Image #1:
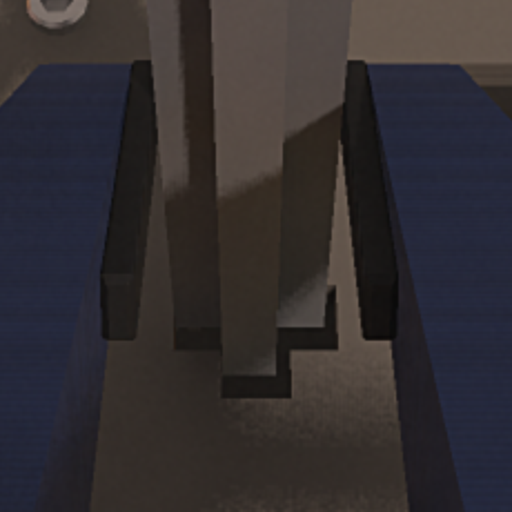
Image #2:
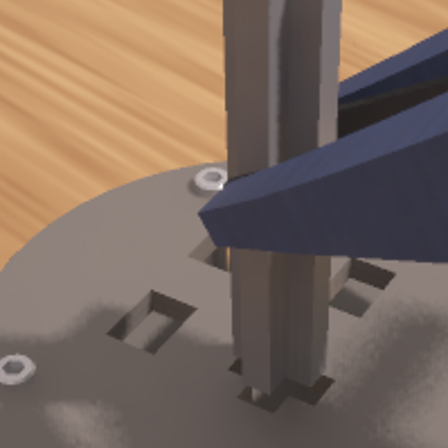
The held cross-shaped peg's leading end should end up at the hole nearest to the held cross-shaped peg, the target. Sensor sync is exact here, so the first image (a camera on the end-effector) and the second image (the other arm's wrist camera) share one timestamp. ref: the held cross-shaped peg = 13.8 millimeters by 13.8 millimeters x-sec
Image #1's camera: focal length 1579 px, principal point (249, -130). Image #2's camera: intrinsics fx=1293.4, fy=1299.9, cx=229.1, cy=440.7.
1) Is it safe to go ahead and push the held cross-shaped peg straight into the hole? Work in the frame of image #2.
Yes. It's lined up and straight, so guide it straight in.
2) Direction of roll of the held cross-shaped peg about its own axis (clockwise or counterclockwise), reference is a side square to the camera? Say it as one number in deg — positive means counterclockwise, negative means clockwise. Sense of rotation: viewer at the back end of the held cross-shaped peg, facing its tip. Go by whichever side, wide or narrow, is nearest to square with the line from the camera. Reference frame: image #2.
-30
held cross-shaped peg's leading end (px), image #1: (249, 303)
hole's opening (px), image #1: (255, 317)
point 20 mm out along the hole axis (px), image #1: (256, 220)
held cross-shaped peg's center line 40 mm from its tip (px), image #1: (249, 76)
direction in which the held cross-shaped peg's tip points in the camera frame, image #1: [0.00, 0.63, 0.77]
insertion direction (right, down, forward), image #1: [0.00, 0.63, 0.77]
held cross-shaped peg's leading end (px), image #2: (279, 361)
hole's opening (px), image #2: (281, 374)
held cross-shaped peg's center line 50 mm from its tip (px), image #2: (281, 69)
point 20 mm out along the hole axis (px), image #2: (281, 274)
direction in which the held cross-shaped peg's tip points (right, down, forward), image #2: [0.02, 0.68, 0.73]
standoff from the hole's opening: 3.3 mm
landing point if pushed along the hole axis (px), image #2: (279, 377)
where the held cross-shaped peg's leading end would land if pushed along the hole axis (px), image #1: (249, 317)
